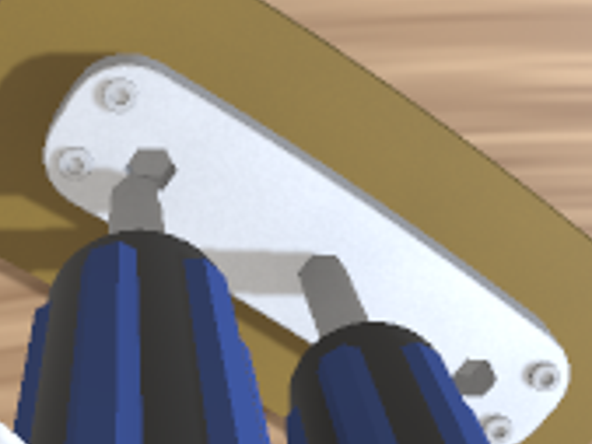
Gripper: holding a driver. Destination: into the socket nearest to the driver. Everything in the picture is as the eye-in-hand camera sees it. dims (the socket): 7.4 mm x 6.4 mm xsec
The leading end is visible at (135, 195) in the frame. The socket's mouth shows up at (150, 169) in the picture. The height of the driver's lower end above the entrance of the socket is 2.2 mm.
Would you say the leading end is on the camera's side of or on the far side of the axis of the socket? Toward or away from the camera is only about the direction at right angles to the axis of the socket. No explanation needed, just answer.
Far side
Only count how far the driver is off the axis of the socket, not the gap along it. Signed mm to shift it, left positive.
-2.2 mm
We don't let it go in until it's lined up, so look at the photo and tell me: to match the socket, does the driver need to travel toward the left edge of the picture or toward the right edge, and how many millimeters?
Toward the right edge, 2.2 mm
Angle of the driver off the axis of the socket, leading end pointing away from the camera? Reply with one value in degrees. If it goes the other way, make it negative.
1
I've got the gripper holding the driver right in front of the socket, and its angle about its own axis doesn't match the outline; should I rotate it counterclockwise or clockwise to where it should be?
Rotate it 17° counterclockwise.
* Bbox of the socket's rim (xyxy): [125, 147, 175, 191]
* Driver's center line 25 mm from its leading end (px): (137, 246)
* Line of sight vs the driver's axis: 15°
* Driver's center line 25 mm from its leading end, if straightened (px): (136, 251)
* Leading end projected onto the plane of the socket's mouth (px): (135, 191)
